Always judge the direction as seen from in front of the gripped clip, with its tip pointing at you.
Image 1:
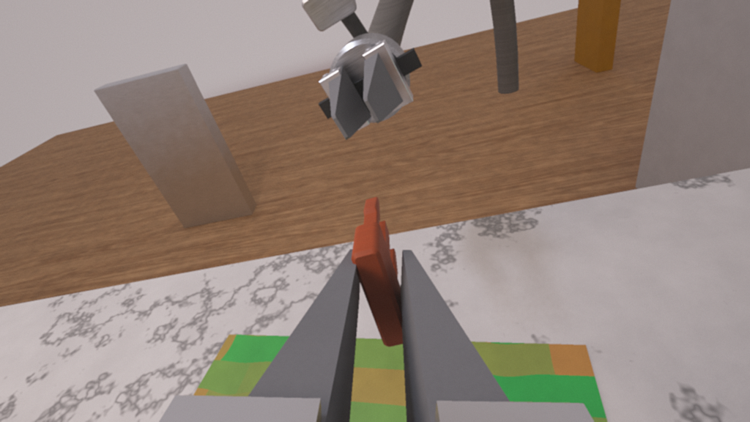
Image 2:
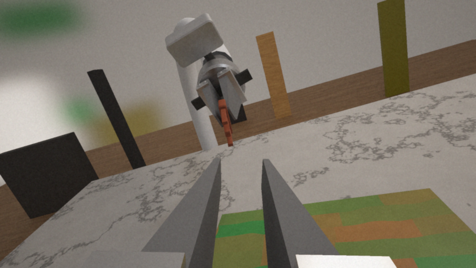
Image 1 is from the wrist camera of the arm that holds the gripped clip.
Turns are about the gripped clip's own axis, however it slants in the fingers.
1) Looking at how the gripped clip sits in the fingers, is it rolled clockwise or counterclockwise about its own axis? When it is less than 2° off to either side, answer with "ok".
Clockwise

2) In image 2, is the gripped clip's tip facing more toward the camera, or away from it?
Toward
